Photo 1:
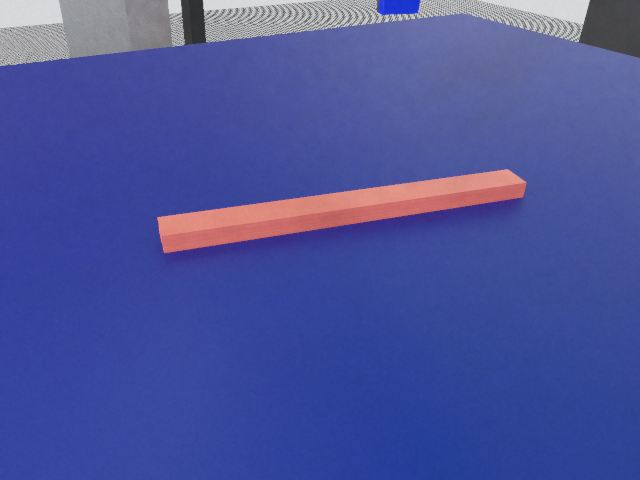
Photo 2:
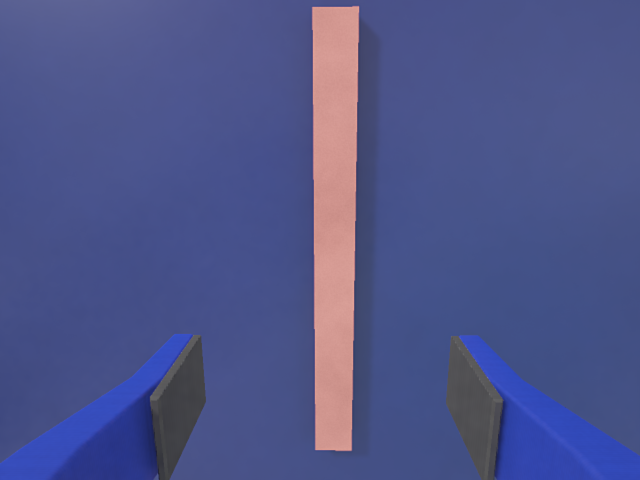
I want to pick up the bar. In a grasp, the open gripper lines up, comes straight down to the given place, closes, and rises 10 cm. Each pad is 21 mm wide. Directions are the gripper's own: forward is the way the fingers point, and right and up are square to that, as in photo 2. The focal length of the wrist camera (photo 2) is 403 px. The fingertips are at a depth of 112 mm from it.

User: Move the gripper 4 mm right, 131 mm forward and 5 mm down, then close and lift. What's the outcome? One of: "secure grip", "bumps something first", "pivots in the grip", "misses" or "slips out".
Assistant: misses

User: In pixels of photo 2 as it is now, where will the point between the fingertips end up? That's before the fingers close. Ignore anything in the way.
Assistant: (331, 259)

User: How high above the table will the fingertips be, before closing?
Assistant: 15 mm

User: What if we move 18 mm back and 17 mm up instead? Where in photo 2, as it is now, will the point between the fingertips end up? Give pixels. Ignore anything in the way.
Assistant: (325, 344)

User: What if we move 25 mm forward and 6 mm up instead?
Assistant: (325, 312)

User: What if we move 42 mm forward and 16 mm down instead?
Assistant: (325, 349)

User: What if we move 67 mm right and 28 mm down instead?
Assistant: (554, 455)
